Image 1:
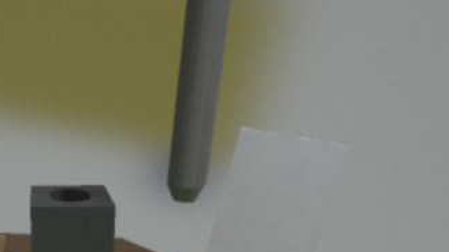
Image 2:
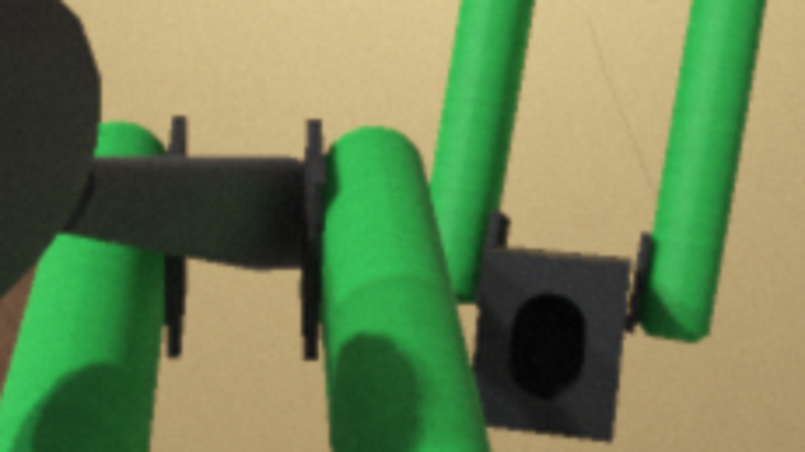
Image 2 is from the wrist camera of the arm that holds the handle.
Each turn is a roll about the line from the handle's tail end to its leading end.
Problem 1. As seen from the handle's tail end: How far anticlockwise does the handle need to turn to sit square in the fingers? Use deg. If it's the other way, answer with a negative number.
27

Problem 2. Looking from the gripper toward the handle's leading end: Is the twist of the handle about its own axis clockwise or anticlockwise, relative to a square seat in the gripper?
Clockwise
